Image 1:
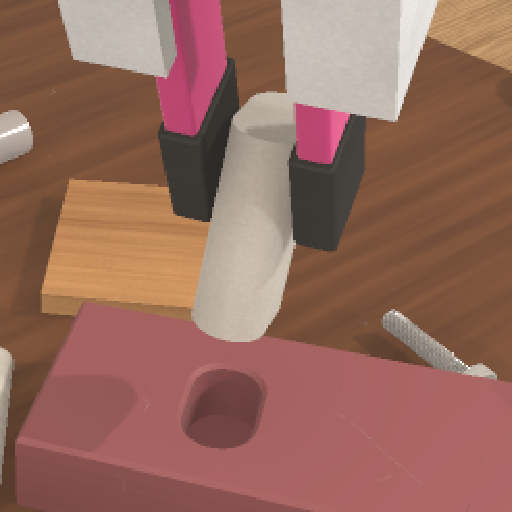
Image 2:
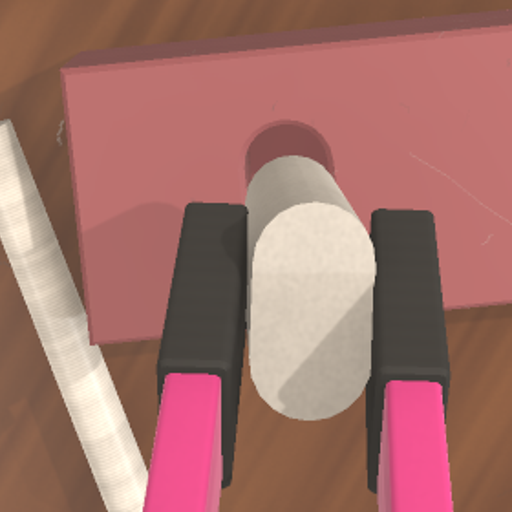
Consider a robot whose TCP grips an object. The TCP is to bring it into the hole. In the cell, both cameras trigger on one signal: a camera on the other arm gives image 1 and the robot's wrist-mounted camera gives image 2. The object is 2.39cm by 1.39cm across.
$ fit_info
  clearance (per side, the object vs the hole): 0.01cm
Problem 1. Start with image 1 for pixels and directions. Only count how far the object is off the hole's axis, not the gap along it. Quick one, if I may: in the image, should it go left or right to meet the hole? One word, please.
left

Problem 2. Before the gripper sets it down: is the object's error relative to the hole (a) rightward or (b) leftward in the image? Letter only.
a

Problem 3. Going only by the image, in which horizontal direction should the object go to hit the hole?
Leftward

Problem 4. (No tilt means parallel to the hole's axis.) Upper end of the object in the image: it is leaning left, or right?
right

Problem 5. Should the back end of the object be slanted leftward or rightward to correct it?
It should be slanted leftward.

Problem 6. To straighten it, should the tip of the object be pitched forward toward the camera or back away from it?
The tip should be pitched back away from the camera.

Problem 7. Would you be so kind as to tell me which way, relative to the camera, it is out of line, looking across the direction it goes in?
Away from the camera

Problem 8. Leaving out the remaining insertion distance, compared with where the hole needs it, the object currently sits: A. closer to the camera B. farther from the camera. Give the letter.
B

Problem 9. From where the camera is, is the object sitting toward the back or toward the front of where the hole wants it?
back

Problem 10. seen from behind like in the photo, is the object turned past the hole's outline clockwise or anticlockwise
clockwise
